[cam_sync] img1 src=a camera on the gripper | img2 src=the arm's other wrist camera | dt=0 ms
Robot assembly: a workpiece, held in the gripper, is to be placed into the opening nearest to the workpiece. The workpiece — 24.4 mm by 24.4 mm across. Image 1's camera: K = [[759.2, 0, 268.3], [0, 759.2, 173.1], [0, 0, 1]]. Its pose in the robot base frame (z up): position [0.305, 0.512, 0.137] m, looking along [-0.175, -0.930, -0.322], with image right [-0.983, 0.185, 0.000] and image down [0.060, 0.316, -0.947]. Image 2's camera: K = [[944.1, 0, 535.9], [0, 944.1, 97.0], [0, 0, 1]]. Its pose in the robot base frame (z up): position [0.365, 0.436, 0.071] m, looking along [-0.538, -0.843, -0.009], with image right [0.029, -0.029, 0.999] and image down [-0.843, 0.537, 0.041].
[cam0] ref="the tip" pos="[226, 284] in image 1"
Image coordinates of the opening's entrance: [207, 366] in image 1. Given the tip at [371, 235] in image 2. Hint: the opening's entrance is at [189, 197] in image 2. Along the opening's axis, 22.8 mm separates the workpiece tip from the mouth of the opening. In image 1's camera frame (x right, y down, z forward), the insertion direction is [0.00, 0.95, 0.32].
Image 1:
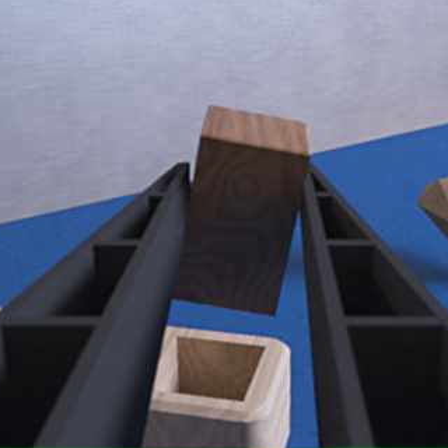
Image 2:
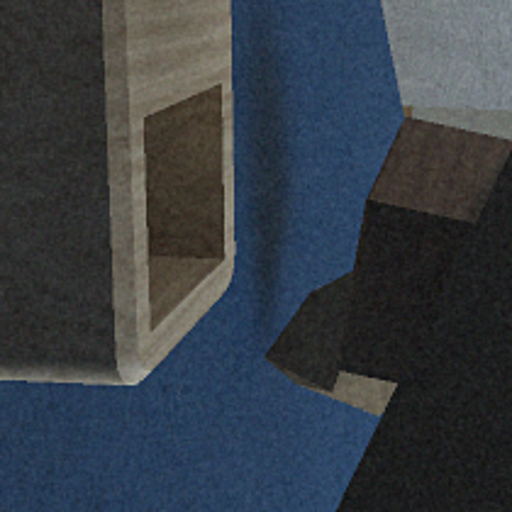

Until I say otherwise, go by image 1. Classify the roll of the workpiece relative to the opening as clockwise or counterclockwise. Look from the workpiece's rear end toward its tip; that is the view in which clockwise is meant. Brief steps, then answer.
Across its tip, its midline runs from [180, 276] to [272, 292]
Matched to the opening, that would run from [182, 272] to [271, 297]
So it's rolled about 12° counterclockwise
So: Counterclockwise
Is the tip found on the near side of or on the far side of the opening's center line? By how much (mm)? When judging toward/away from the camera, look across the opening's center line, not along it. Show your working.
Image 1: tip at [226, 284], opening at [207, 366]
Image 2: tip at [371, 235], opening at [189, 197]
Let g be the gap along the axis, d the offset away from image 1's camera, and s the offset to the right in image 1
s ≈ 5.4 mm
In image 1 it looks 19.6 mm out along the axis: 0.84 g + 0.54 d - 0.01 s = 19.6
In image 2 it looks 4.0 mm across the axis (down is positive): -0.55 d + 0.84 s = 4.0
Solving: g = 22.8 mm, d = 1.0 mm
So: Far side, 1.0 mm
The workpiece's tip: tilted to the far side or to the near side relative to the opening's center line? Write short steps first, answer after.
If it were straight, the workpiece would be seen about 63° from end-on
It's seen about 61° from end-on
Its rear end leans 63 - 61 = 2° to the near side, so its tip points to the far side
So: Far side
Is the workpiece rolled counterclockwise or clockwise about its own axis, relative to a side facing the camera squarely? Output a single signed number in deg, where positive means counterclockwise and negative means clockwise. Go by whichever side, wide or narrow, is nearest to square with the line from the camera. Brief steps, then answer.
Across its tip, its midline runs from [180, 276] to [272, 292]
Square to the camera, that would run from [180, 275] to [272, 293]
So it's rolled about 2° counterclockwise
So: +2
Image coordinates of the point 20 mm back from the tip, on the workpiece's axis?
[240, 211]
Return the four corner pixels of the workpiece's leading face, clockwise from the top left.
[185, 255], [272, 270], [272, 316], [174, 300]
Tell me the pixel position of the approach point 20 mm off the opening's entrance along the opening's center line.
[205, 297]
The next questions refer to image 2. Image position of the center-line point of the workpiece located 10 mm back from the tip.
[446, 252]
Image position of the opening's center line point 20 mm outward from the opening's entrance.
[345, 203]
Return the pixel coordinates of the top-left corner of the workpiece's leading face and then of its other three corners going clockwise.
[402, 120], [375, 263], [336, 364], [365, 200]
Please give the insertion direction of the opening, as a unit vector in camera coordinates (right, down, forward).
[-1.00, -0.04, 0.01]
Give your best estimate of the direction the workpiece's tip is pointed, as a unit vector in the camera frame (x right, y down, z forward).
[-0.97, -0.22, -0.04]
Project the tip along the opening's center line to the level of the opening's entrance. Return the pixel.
[196, 228]
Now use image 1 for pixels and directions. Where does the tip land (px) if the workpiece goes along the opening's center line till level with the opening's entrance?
[228, 363]
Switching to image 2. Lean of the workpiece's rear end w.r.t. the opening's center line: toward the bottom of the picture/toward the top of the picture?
Down
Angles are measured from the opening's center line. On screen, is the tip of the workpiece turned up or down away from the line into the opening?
up
